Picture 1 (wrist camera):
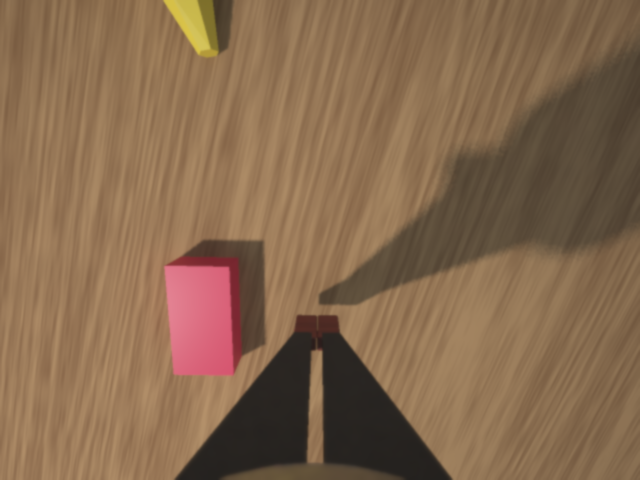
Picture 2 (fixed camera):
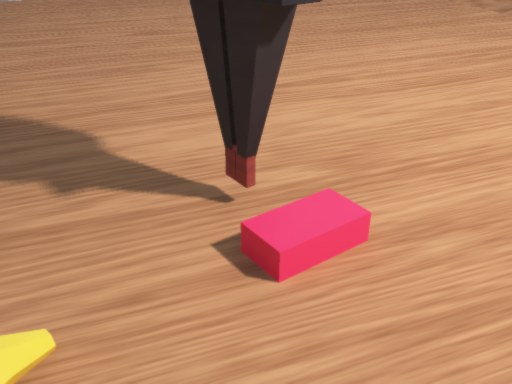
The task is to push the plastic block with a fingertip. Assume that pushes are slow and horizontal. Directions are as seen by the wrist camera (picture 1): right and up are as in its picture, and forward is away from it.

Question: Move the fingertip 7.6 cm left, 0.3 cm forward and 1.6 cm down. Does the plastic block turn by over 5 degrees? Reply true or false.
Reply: true

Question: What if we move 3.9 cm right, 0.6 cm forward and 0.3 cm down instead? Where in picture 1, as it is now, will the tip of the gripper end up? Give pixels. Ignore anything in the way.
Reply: (388, 324)

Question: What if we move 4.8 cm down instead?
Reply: (317, 409)

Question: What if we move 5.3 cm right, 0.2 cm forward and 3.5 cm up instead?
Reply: (414, 255)
